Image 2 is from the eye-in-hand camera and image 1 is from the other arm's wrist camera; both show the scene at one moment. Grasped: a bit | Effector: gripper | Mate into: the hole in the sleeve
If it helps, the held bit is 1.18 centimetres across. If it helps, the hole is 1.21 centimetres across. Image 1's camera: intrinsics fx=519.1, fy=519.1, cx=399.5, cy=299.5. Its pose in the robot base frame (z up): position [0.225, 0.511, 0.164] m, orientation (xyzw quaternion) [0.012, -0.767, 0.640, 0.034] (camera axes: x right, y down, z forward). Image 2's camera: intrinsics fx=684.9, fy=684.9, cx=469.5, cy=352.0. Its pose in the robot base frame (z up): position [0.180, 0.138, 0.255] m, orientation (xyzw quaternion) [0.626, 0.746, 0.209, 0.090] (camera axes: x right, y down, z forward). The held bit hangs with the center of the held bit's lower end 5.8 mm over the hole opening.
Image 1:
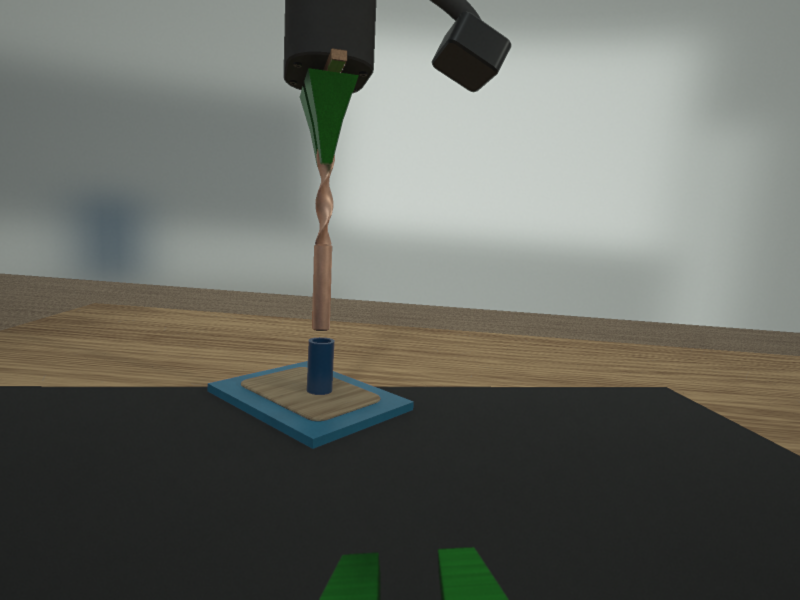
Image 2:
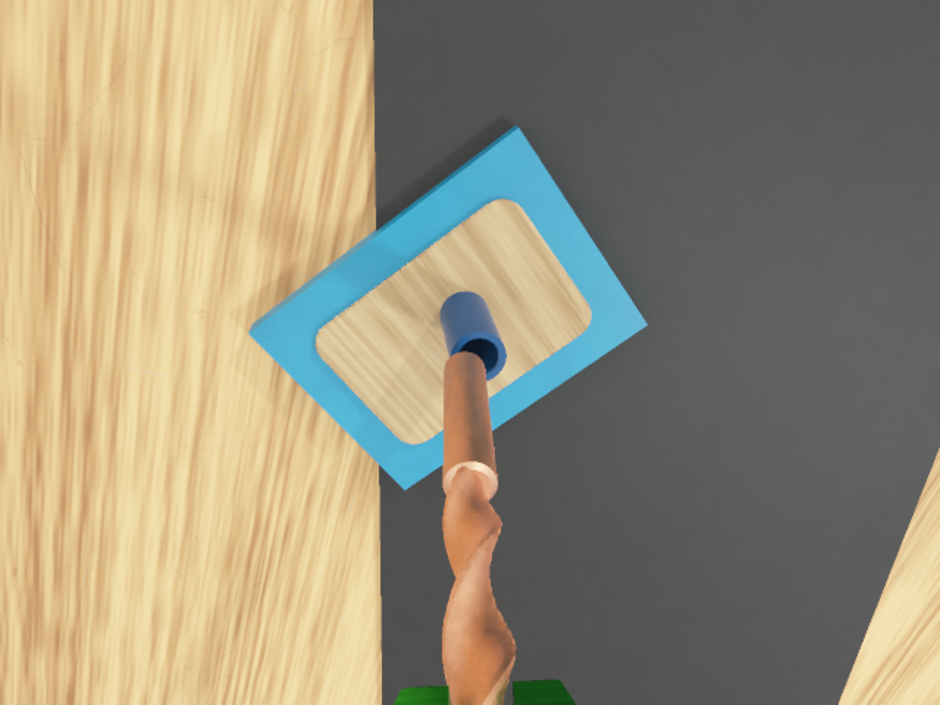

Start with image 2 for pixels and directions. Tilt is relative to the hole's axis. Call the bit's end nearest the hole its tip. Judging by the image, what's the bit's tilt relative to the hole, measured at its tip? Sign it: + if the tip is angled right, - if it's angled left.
5.4°

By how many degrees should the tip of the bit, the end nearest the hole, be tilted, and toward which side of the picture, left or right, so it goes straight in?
5.4° to the left

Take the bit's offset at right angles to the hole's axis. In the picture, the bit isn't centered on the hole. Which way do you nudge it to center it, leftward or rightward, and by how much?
Rightward, 5 mm

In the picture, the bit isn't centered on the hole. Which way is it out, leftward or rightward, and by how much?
Leftward, 5 mm
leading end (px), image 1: [320, 330]
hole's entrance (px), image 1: [321, 340]
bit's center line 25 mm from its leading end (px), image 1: [321, 292]
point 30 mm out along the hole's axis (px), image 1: [323, 295]
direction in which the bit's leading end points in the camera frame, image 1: [-0.04, 1.00, 0.09]
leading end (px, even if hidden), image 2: [464, 368]
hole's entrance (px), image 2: [478, 357]
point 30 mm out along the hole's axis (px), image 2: [494, 408]
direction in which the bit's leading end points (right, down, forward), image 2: [-0.03, -0.43, 0.90]
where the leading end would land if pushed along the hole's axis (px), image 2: [462, 359]
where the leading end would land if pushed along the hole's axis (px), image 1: [320, 338]

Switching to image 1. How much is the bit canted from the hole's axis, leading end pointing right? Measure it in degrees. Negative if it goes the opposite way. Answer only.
+0.7
